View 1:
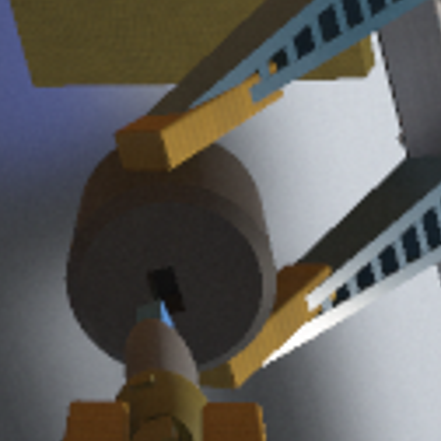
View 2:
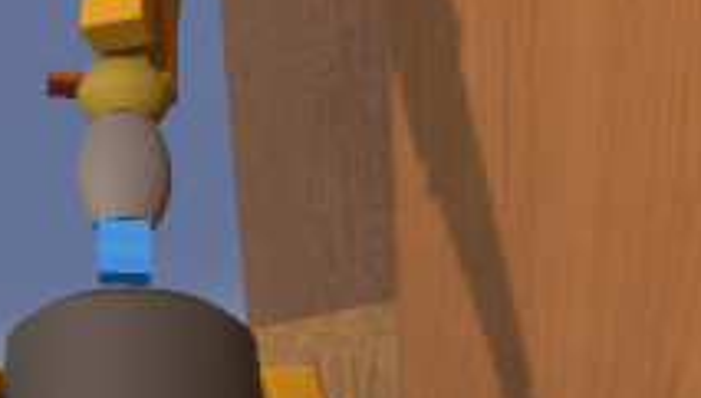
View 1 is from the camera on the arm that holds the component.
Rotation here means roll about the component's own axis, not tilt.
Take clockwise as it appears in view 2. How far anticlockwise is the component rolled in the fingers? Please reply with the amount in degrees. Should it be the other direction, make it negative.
-22.2
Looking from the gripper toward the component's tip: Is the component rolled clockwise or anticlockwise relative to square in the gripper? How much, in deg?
Anticlockwise, 22.2°
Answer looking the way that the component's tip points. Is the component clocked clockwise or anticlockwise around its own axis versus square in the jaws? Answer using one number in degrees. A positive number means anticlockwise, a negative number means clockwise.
+22.2
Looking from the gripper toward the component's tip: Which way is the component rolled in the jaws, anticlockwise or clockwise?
Anticlockwise
